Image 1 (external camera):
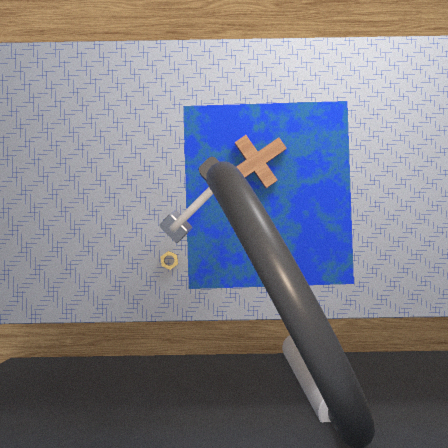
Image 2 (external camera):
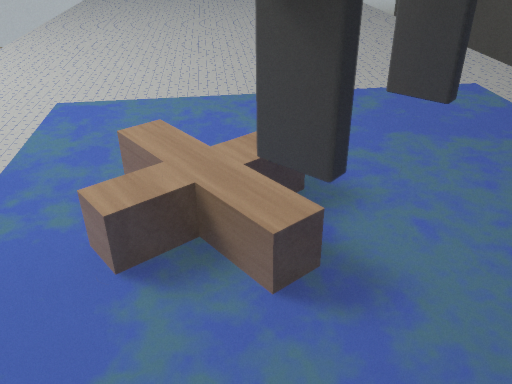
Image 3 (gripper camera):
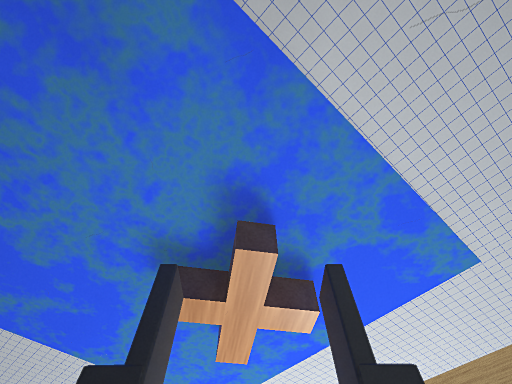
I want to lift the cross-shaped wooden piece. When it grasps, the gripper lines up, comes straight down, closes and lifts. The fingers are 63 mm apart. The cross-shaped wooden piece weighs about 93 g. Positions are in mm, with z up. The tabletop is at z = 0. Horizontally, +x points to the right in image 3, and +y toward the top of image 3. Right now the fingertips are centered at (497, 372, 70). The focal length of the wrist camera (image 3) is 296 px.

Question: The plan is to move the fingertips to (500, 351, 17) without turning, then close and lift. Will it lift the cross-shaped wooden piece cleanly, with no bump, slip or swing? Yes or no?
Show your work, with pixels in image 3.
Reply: Open fingertips: (207, 237) and (306, 237)
Their height above the table: 17 mm
Way in: clear.
The fingers overlap it by 11 mm from their tips.
Width at the pads: 27 mm
Once gripped, the pads press on it about 5° from head-on.
Weight: about 93 g
Center of mass: (242, 299), 60 mm horizontally from the middle of where it's gripped
The pads can hold that.
Answer: Yes

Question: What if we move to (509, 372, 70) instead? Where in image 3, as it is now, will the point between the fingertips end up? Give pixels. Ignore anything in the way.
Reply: (278, 281)

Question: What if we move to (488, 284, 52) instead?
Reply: (239, 351)

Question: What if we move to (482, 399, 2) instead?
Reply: (225, 159)

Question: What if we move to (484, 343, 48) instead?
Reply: (228, 285)

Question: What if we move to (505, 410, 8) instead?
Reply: (266, 146)

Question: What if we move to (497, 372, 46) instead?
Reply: (251, 244)

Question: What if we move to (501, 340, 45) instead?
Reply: (259, 284)

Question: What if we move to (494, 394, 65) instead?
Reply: (243, 236)
